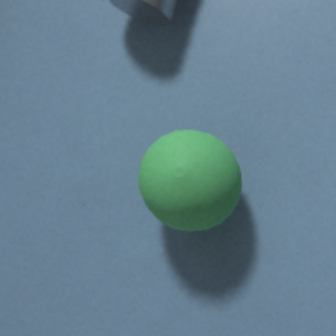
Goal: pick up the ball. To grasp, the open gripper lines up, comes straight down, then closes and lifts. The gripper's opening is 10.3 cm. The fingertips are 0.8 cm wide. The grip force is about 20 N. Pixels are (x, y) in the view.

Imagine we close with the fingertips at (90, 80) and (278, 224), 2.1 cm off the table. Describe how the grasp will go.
It's held firmly, and lifts cleanly.
